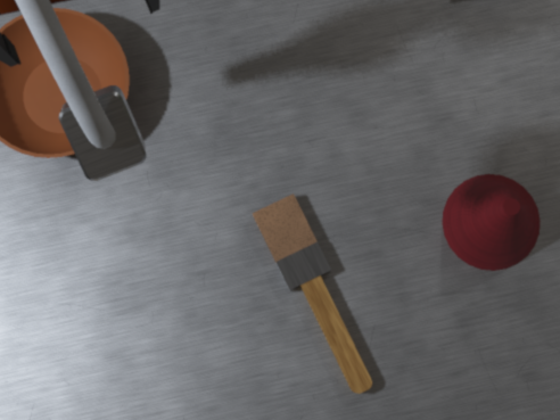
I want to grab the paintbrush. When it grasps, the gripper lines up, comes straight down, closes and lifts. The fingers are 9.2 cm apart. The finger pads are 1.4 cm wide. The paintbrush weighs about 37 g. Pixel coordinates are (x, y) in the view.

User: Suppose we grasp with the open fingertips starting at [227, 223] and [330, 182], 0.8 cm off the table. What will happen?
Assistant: It's held firmly, and lifts cleanly.
